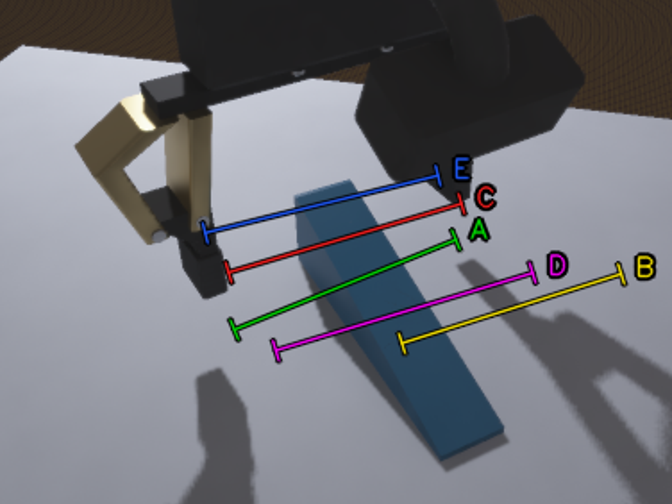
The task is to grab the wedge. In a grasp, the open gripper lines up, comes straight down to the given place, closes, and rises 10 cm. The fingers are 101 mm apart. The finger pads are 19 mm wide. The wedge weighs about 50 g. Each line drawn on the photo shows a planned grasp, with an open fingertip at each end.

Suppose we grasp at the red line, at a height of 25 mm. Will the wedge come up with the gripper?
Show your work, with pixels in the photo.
Open fingertips: (228, 272) and (461, 203)
Way in: clear.
The fingers overlap it by 5 mm from their tips.
Width at the pads: 25 mm
Once gripped, the pads press on it head-on.
Weight: about 50 g
Center of mass: (369, 288), 18 mm horizontally from the middle of where it's gripped
The pads can hold that.
Answer: Yes
